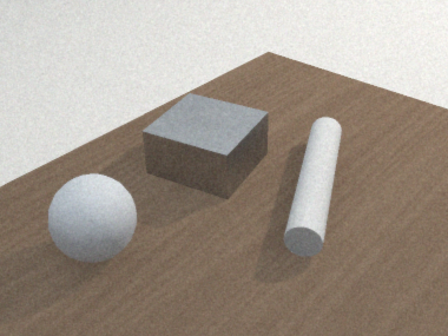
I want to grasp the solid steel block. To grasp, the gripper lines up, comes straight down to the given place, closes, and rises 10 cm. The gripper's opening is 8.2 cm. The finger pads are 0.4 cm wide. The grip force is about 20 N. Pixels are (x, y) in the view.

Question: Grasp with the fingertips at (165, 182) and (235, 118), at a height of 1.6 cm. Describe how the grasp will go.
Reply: It's held firmly, and lifts cleanly.
